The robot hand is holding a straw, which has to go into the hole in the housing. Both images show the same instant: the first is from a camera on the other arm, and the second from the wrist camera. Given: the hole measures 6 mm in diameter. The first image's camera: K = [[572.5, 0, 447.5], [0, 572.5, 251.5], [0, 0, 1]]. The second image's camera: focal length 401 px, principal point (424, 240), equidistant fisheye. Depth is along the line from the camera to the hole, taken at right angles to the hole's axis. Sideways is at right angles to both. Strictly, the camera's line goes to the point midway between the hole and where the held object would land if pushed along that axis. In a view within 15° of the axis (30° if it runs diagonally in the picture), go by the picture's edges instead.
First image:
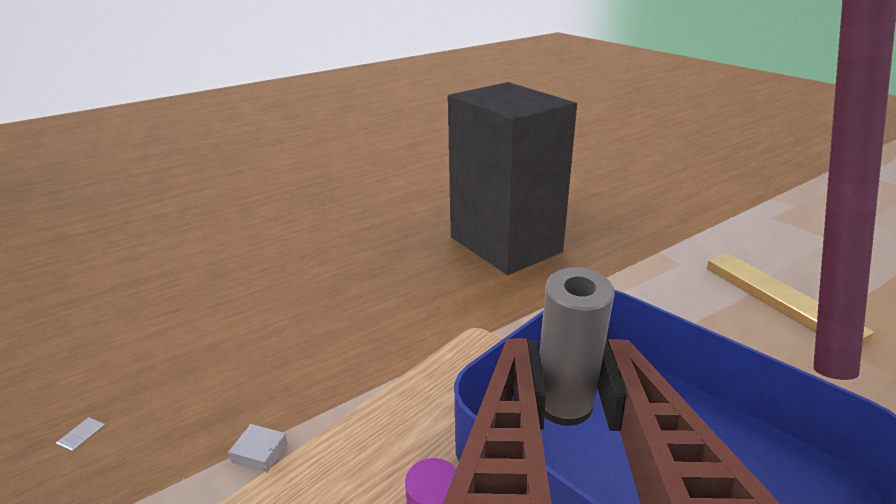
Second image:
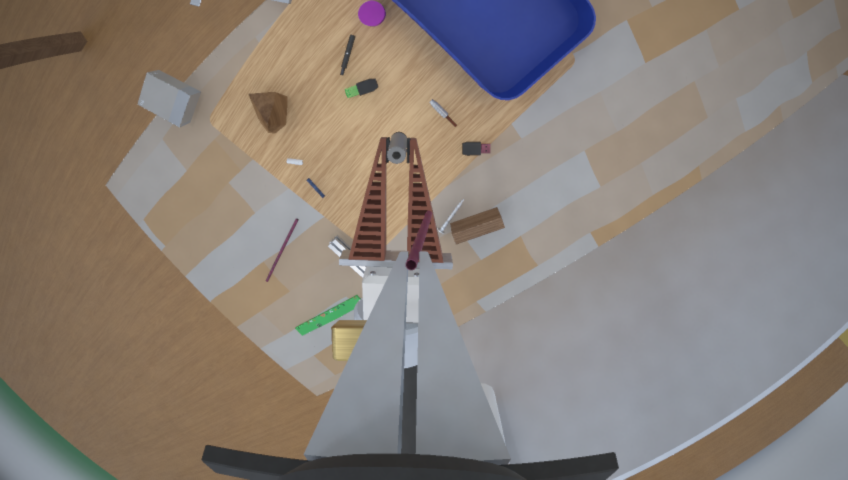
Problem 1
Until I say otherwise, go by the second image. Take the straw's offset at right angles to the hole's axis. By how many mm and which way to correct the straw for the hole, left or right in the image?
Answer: 24.1 mm left
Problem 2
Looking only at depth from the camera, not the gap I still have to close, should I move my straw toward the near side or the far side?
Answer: Toward the near side.
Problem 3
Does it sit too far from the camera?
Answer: Yes.
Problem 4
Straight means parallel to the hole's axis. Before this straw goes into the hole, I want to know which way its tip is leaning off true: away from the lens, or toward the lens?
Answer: Away from the lens
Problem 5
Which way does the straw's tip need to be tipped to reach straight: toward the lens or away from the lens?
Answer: Toward the lens, by 20°.
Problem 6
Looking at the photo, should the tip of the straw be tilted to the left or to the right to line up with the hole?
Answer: To the left.
